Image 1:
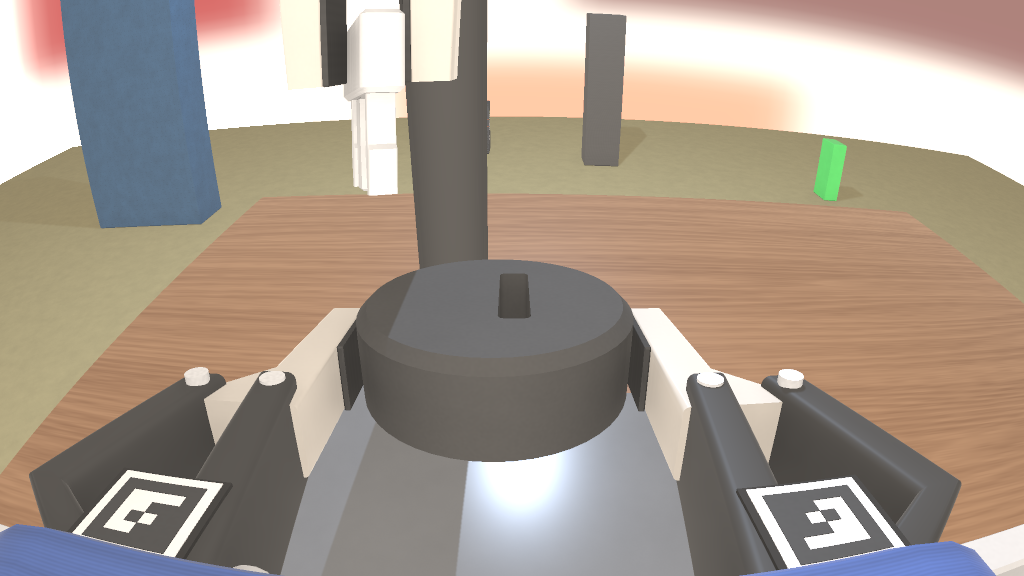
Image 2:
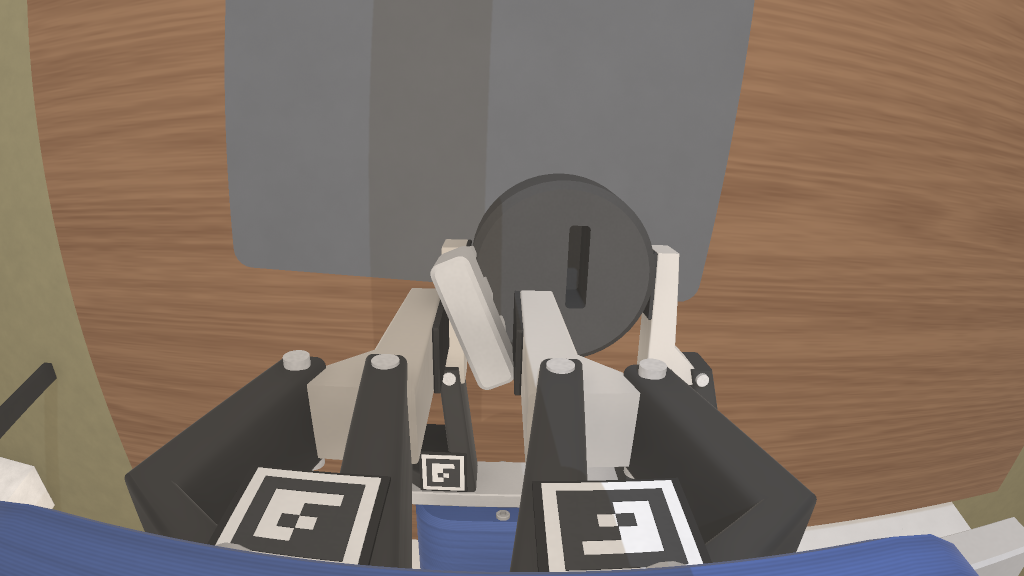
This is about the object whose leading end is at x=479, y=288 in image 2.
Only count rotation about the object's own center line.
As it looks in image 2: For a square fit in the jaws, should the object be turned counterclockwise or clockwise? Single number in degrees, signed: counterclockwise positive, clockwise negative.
-23
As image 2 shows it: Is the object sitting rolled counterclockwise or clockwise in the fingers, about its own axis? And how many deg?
23° counterclockwise
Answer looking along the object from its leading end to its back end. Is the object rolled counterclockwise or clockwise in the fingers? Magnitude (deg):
23° clockwise
